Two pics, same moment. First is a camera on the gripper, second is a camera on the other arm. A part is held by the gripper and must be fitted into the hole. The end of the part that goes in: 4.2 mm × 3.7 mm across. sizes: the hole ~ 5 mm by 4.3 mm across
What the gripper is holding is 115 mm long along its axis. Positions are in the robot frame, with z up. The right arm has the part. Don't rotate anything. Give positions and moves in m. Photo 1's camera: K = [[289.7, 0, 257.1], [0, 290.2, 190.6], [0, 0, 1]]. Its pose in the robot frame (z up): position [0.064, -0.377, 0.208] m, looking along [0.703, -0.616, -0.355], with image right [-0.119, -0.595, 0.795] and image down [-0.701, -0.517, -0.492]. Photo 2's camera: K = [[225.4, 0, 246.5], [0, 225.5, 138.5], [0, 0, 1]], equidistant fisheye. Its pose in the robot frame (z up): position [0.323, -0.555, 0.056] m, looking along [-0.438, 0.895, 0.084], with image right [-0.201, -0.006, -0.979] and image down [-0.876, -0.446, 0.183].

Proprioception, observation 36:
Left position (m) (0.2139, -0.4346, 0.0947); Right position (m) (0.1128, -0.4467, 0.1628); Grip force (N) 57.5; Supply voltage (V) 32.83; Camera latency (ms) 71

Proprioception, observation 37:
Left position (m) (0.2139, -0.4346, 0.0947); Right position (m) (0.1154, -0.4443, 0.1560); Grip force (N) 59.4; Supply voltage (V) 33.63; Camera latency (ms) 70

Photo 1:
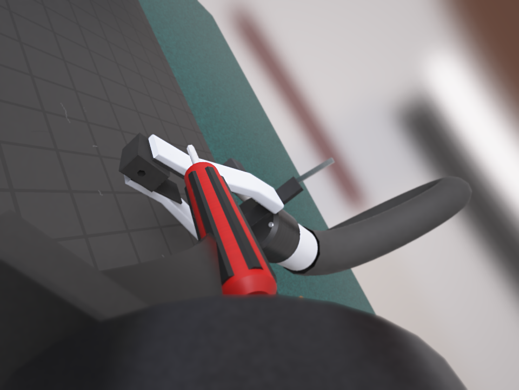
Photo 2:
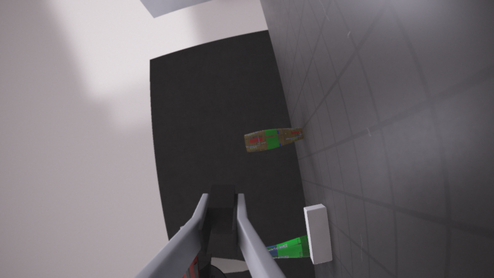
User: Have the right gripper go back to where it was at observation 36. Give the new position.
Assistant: (0.1128, -0.4467, 0.1628)

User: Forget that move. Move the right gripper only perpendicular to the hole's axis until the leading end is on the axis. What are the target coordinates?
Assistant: (0.1093, -0.4354, 0.1246)

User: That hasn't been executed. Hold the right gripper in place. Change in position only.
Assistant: (0.0000, 0.0000, 0.0000)
